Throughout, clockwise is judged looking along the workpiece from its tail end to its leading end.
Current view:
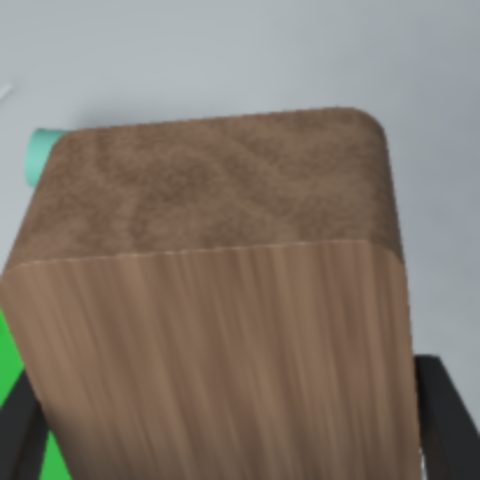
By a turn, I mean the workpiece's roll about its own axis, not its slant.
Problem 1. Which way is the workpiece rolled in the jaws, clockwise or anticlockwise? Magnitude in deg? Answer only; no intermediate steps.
anticlockwise, 8°
